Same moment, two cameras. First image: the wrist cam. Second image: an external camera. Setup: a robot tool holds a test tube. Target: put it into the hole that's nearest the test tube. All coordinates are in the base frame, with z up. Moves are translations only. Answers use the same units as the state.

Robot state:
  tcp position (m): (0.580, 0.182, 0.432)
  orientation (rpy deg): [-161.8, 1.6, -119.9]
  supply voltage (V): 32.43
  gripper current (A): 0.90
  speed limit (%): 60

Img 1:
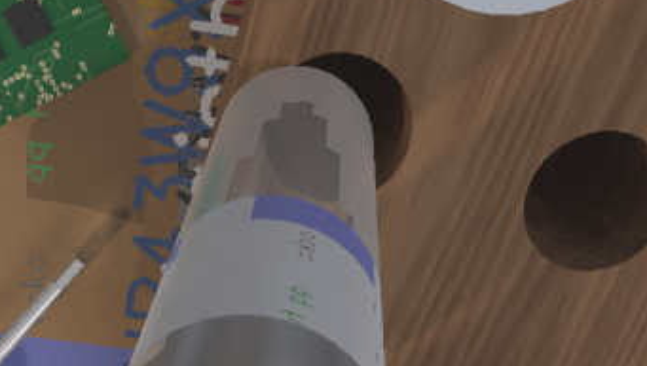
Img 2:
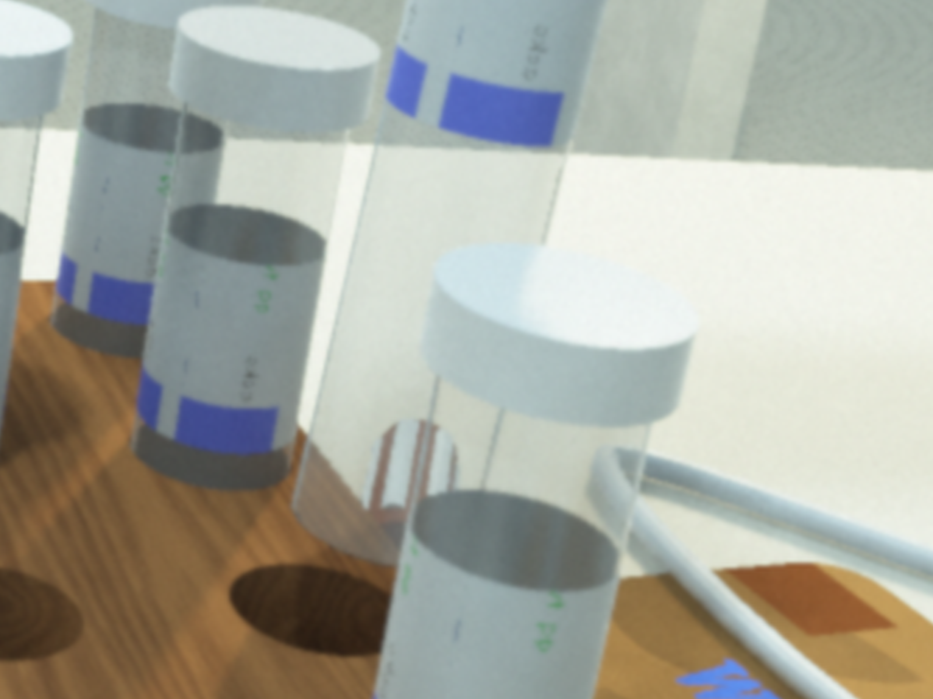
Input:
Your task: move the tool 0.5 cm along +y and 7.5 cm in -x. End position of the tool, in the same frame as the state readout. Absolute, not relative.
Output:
(0.505, 0.187, 0.432)
